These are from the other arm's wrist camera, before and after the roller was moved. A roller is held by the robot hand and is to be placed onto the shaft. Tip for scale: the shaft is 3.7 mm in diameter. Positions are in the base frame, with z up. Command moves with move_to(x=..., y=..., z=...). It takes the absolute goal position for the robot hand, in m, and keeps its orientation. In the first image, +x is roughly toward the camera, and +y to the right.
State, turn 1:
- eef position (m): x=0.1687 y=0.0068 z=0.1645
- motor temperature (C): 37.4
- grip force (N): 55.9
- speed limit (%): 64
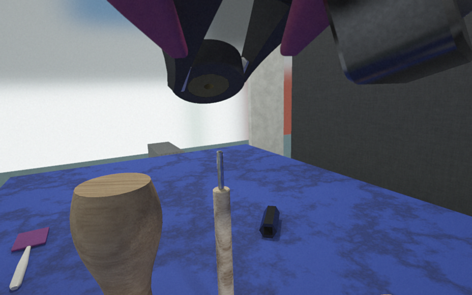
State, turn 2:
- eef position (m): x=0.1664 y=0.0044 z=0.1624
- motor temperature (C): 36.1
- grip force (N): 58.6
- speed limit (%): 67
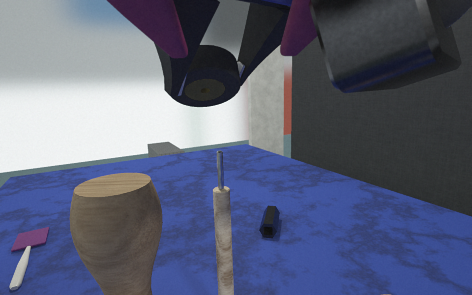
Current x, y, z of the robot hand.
x=0.1664 y=0.0044 z=0.1624
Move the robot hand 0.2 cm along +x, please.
move_to(x=0.1684, y=0.0044, z=0.1624)
